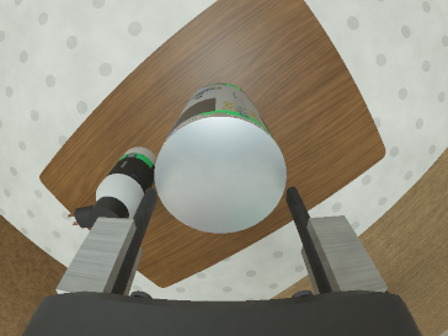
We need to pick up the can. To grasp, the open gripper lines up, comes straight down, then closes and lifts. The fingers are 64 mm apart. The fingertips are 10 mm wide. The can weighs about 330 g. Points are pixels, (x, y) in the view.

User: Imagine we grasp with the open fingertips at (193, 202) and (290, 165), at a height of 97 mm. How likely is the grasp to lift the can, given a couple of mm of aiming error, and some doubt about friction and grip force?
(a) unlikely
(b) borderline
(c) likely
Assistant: b
